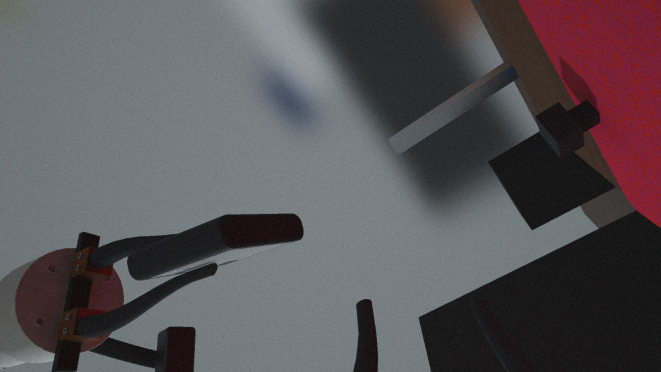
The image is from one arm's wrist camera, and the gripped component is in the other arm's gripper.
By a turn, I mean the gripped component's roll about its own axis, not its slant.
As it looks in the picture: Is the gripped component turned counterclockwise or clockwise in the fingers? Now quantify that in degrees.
19° counterclockwise
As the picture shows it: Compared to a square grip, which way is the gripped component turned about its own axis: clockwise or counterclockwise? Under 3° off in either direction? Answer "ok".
counterclockwise
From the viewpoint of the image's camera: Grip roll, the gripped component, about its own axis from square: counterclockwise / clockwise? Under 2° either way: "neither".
counterclockwise
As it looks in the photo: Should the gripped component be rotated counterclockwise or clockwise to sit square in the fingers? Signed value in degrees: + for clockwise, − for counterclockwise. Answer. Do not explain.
+19
